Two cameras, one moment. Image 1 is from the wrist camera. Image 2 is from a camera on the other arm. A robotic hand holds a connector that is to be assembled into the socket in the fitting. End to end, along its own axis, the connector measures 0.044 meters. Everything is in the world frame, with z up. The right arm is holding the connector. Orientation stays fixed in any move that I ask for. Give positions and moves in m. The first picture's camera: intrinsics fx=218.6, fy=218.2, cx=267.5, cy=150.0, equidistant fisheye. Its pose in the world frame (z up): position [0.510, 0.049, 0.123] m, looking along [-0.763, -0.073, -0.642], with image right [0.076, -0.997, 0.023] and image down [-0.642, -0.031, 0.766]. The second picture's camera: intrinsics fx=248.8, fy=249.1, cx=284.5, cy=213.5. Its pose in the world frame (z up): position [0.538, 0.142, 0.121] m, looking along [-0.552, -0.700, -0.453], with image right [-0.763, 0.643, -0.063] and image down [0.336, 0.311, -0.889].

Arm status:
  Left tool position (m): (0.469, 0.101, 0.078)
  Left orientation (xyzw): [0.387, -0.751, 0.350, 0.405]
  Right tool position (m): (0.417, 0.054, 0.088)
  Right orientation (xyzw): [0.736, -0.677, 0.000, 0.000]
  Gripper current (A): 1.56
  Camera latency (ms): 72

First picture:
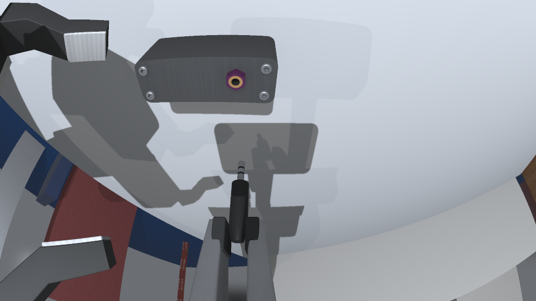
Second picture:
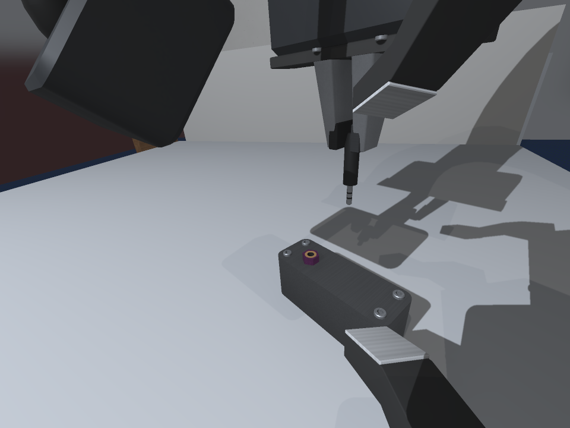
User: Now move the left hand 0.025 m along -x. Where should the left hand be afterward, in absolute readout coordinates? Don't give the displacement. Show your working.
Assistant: Now at (0.469, 0.101, 0.078)
Move by (-0.025, 0.000, 0.000)
x: 0.469 - 0.025 = 0.444
y: 0.101 + 0.000 = 0.101
z: 0.078 + 0.000 = 0.078
Final answer: (0.444, 0.101, 0.078)
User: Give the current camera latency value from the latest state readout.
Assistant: 72 ms
